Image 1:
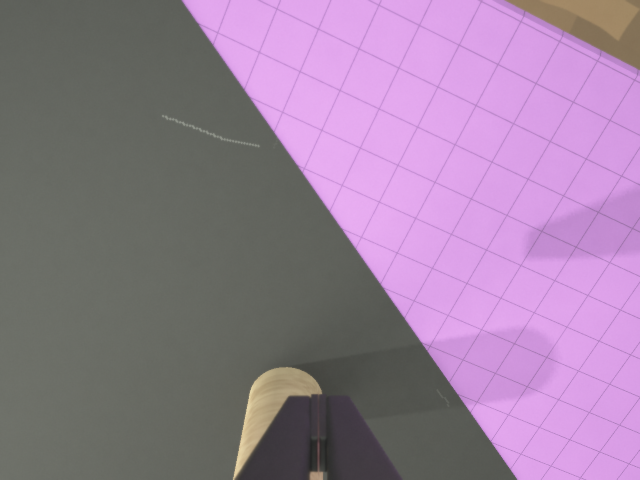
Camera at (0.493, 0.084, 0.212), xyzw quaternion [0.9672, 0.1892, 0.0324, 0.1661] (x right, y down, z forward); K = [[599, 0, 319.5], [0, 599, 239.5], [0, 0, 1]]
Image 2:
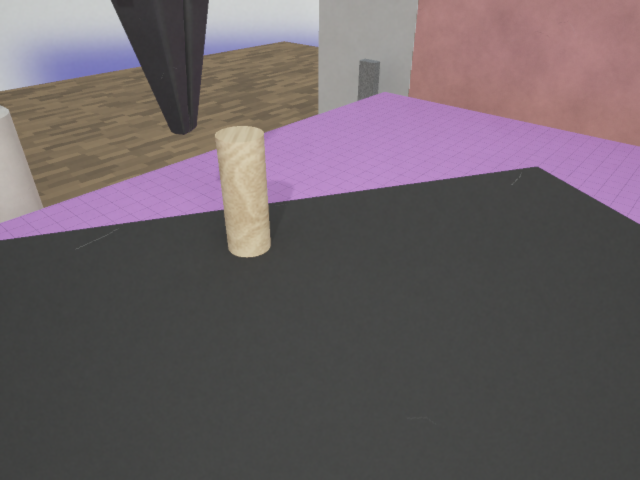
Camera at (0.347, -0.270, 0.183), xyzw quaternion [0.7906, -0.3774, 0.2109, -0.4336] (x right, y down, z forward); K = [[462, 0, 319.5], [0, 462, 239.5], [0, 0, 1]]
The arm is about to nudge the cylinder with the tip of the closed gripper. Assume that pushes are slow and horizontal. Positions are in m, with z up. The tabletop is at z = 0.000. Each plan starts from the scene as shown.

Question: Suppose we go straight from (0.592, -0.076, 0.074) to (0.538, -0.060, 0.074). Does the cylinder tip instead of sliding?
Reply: Yes

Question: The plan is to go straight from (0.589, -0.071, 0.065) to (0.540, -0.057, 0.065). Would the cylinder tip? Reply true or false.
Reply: true
